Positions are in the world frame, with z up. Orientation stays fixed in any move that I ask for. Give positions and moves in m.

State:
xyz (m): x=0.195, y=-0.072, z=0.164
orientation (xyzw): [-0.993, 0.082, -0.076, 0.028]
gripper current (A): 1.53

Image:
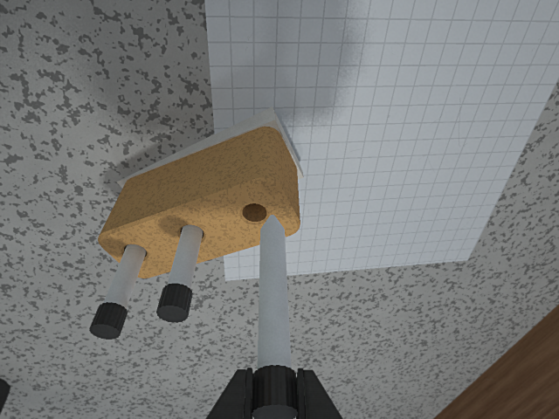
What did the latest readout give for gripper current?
1.53 A
